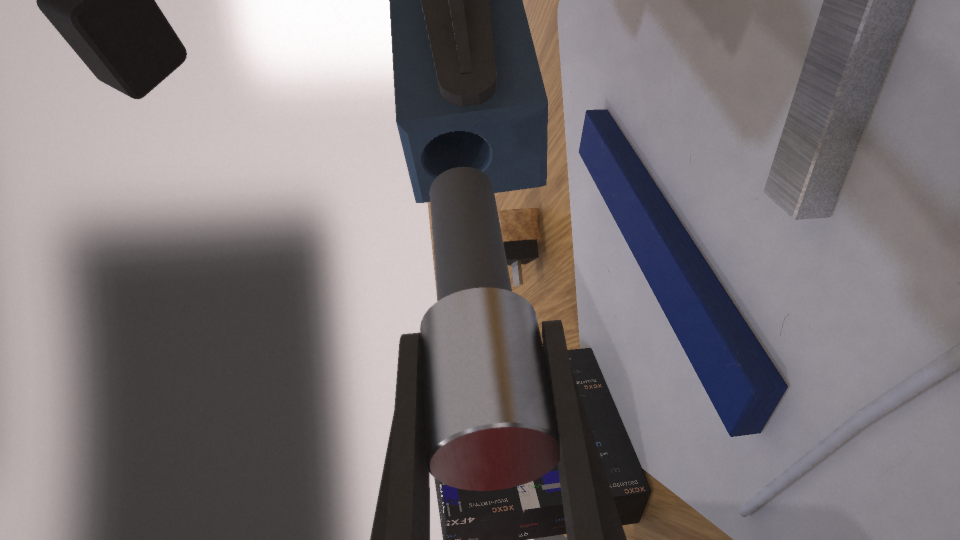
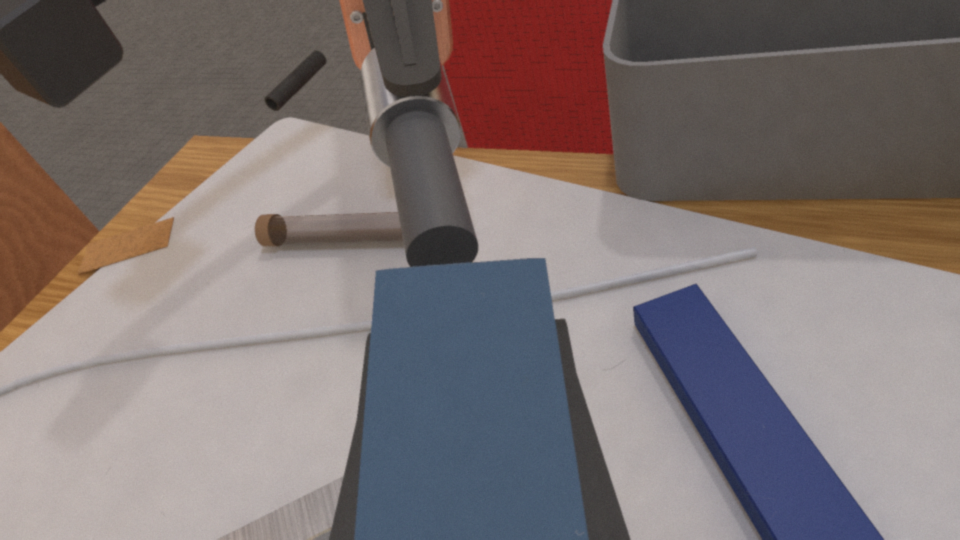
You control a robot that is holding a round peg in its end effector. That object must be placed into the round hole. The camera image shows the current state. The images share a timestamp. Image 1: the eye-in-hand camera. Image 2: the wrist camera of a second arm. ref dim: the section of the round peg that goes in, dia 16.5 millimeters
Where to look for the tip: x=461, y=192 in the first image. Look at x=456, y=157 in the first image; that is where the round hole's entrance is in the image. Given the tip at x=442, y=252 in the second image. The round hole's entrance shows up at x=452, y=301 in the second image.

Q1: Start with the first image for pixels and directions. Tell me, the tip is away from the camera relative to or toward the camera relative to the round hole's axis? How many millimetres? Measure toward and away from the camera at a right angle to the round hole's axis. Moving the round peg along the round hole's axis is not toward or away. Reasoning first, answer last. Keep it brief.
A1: The first image: tip at x=461, y=192, round hole at x=456, y=157
The second image: tip at x=442, y=252, round hole at x=452, y=301
Let g be the gap along the axis, d the offset away from the first image's camera, and s the offset to the right in the first image
s ≈ 0.1 mm
In the first image it looks 8.9 mm out along the axis: 0.72 g + 0.7 d = 8.9
In the second image it looks -1.8 mm across the axis (right is positive): 1.0 d + 0.09 s = -1.8
Solving: g = 14.1 mm, d = -1.8 mm
Answer: 1.8 mm toward
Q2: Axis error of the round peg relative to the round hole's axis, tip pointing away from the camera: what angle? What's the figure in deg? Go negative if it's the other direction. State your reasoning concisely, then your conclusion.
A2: If it were straight, the round peg would be seen about 49° from end-on
It's seen about 40° from end-on
Its tail end leans 49 - 40 = 9° toward the camera, so its tip points away from the camera
Answer: 9
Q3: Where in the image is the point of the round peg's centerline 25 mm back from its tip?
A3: x=470, y=262
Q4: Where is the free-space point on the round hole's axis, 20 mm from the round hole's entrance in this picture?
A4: x=464, y=214
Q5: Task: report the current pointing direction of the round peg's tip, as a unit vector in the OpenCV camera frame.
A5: [-0.10, -0.72, 0.68]
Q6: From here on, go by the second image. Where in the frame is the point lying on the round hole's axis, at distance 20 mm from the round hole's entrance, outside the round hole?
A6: x=450, y=233
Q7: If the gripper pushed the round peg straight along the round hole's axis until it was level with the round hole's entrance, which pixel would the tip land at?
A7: x=443, y=302
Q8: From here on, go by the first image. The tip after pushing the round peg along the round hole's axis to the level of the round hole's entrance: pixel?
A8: x=456, y=152
